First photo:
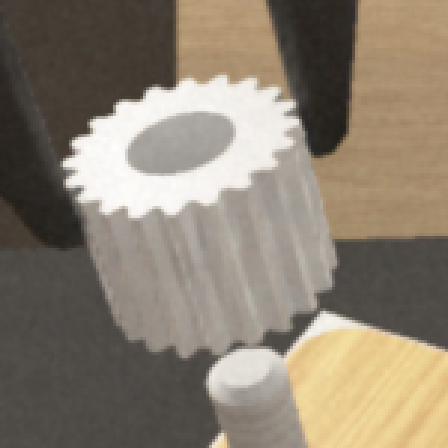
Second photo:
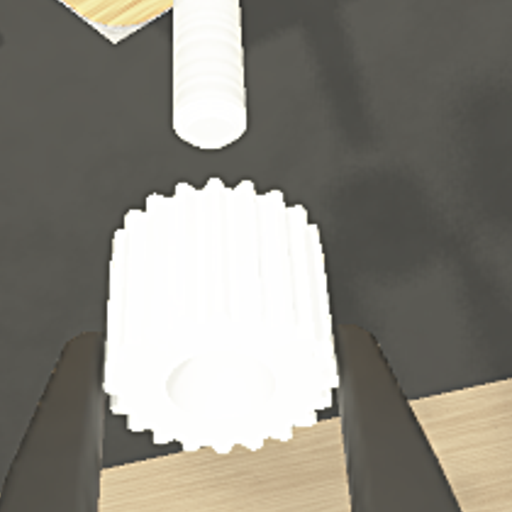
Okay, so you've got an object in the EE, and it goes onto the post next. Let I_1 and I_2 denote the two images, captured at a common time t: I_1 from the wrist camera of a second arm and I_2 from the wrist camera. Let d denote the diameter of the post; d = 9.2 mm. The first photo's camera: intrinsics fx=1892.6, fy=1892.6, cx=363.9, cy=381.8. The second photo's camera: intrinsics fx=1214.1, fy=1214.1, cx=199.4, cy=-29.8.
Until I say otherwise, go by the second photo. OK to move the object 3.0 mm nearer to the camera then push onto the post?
Not yet. Tilt the object's rear end 6° further from the camera, pivoting on its leading end. Then make that move, and slide it straight on.
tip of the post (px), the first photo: (244, 367)
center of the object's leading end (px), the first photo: (224, 282)
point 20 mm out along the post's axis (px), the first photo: (205, 238)
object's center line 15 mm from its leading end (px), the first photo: (188, 168)
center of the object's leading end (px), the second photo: (216, 253)
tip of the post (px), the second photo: (210, 133)
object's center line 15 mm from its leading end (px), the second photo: (220, 361)
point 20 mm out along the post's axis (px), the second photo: (214, 268)
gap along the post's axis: 15.8 mm
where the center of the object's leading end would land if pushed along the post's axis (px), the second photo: (213, 148)
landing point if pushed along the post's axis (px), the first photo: (254, 383)
